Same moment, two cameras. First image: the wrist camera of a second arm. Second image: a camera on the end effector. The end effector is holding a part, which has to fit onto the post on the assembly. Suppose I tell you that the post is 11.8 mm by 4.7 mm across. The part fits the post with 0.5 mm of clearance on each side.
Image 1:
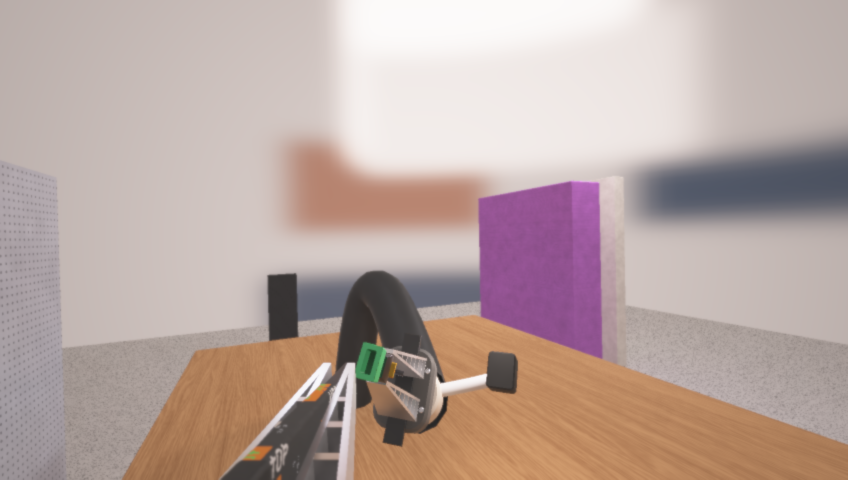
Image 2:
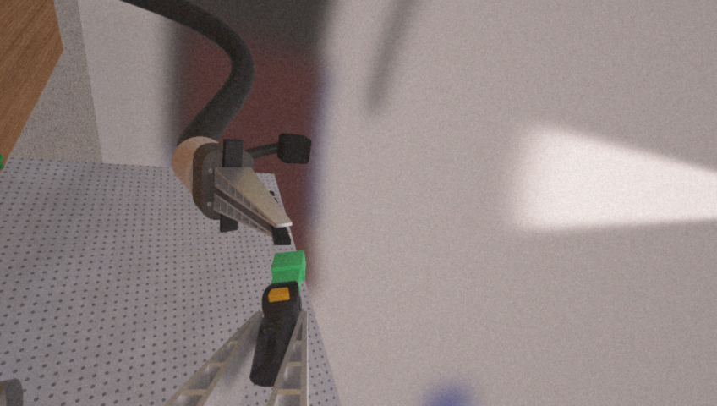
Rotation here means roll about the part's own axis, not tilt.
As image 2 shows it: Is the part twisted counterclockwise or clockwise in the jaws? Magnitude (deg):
Counterclockwise, 4°
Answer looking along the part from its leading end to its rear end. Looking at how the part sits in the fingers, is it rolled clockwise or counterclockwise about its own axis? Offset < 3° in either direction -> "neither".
Clockwise
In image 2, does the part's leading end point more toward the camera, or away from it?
Away
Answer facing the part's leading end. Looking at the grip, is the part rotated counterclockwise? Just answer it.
No
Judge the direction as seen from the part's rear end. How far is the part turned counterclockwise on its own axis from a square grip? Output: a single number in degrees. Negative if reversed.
4
